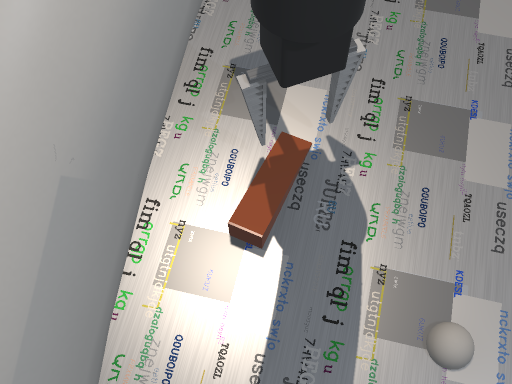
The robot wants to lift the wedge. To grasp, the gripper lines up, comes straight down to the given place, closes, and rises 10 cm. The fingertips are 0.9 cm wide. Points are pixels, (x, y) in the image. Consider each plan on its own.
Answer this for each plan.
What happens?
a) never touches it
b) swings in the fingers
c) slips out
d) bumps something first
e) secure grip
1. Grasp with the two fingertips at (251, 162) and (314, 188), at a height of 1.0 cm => e
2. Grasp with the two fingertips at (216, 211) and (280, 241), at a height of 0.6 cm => e
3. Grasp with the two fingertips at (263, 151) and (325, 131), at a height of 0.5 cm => c
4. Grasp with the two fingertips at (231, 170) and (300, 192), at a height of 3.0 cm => a
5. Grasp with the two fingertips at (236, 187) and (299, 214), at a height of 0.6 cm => e
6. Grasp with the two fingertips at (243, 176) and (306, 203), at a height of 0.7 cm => e
